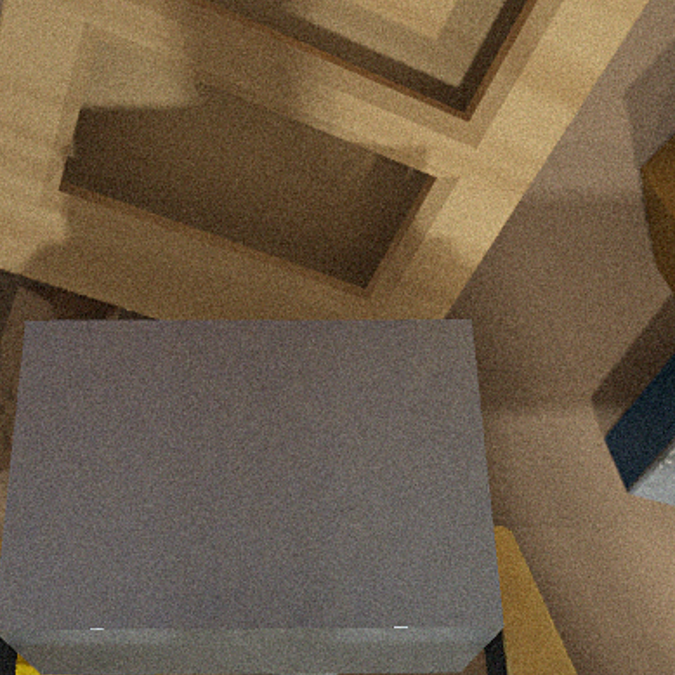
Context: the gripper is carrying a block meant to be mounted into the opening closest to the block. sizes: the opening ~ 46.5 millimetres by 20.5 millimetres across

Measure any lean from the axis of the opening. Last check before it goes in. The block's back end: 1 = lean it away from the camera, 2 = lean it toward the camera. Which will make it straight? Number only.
2

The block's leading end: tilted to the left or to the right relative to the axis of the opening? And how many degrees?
2° right

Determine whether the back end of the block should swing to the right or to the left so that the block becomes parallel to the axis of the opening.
right

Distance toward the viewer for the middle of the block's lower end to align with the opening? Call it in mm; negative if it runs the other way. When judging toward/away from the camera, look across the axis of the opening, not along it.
5.5

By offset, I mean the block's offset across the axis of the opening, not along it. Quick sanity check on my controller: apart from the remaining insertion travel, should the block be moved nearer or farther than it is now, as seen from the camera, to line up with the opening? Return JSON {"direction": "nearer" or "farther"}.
{"direction": "nearer"}

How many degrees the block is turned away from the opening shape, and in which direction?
23° counterclockwise

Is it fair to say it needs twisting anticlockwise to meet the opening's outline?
No

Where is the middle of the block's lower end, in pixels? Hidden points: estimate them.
(250, 369)

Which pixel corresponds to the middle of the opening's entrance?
(248, 191)

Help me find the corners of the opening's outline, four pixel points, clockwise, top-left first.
(96, 45), (439, 184), (369, 307), (56, 197)

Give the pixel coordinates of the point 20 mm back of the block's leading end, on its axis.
(250, 536)

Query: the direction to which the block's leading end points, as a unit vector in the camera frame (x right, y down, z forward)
[-0.01, -0.93, 0.37]

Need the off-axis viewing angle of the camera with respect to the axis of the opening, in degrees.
27

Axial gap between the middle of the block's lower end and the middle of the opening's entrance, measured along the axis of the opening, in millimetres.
31.4 mm

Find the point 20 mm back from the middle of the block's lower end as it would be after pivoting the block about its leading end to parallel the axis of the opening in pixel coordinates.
(254, 494)

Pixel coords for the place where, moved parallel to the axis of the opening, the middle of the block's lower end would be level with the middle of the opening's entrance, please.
(245, 229)

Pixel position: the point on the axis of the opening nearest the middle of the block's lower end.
(253, 328)

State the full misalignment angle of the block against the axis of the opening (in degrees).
22
